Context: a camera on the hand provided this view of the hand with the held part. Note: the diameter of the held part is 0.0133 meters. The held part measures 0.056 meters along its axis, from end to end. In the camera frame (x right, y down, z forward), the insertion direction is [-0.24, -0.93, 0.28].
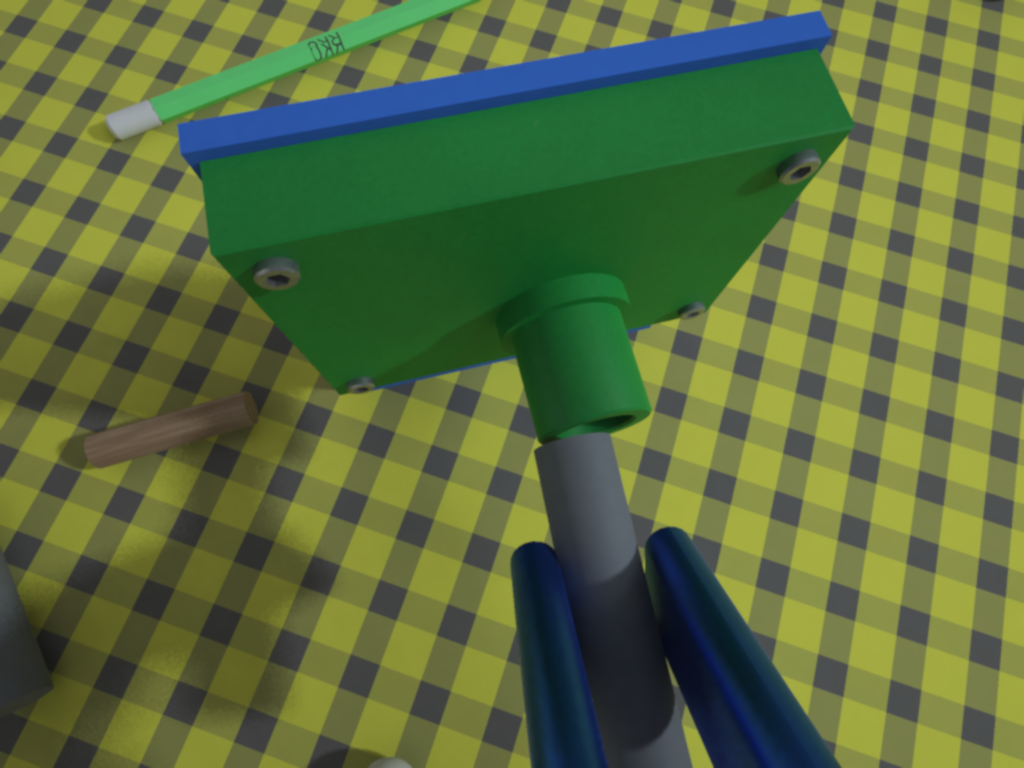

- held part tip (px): (571, 443)
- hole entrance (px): (595, 429)
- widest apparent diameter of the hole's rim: 79 px
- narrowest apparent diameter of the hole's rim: 14 px
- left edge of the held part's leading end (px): (533, 452)
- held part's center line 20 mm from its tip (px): (599, 565)
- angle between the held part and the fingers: 56°
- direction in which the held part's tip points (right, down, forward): [-0.19, -0.94, 0.28]
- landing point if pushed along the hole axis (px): (569, 435)
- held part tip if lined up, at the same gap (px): (597, 437)
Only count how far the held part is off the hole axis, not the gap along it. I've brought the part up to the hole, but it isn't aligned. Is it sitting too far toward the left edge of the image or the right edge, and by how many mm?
The left edge, 4.5 mm
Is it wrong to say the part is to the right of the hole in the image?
Yes
